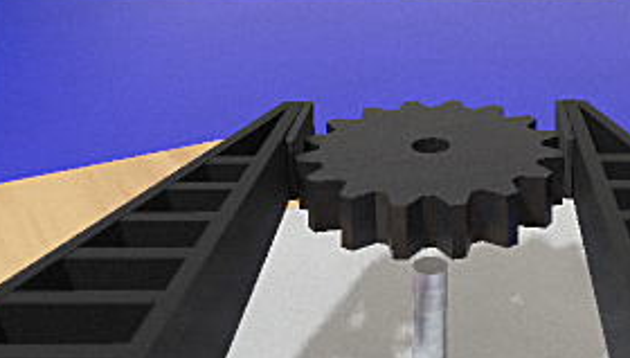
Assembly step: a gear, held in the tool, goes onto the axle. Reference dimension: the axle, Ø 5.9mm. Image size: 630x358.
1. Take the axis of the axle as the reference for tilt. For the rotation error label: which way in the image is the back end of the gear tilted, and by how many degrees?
Left, 2°
